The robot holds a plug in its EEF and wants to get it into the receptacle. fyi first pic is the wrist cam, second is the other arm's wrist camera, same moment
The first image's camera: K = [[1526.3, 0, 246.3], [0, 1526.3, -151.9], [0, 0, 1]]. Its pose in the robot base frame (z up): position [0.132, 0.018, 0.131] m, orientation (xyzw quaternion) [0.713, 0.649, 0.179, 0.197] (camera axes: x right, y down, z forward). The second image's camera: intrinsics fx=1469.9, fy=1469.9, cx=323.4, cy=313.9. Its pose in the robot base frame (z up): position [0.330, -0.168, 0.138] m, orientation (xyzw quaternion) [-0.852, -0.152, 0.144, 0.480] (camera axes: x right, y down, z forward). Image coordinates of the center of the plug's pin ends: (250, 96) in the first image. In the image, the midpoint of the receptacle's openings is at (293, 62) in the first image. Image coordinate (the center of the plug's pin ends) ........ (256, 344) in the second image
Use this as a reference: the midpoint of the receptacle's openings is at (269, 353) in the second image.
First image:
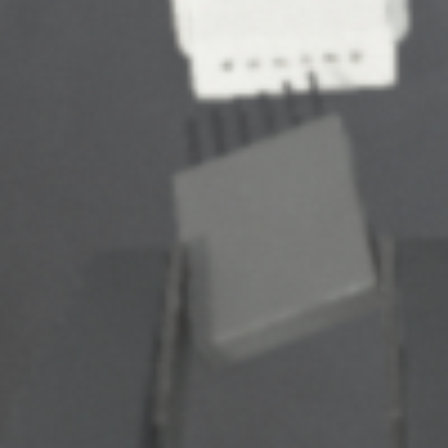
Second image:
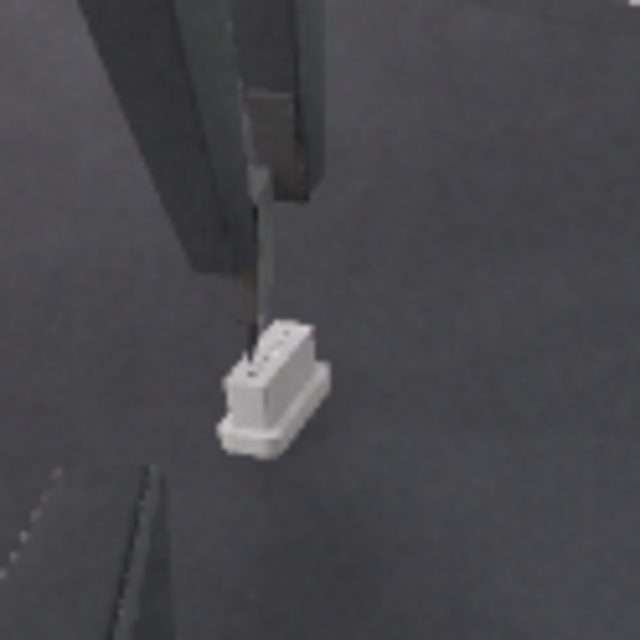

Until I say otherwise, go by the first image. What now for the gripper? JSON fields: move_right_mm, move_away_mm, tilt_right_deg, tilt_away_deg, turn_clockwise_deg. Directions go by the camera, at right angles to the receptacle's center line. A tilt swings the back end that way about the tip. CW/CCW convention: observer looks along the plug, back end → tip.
{"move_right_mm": 4.2, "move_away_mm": -0.6, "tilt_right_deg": -7, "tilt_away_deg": -4, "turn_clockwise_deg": 17}

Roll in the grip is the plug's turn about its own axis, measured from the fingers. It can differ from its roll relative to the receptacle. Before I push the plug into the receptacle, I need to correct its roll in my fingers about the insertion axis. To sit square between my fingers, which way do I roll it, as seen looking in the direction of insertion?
Clockwise

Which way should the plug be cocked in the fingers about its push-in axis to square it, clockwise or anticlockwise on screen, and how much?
clockwise, 17°
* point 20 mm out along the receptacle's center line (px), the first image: (299, 207)
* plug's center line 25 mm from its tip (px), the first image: (288, 305)
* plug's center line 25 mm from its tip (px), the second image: (255, 199)
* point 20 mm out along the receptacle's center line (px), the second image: (254, 246)
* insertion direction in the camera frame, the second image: [0.10, 0.86, 0.50]
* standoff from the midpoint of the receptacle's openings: 4 mm
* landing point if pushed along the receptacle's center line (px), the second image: (259, 367)
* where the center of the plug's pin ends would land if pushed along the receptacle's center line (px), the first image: (250, 67)

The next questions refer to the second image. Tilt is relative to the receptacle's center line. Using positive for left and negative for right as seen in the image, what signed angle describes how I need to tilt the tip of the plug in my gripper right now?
-7°
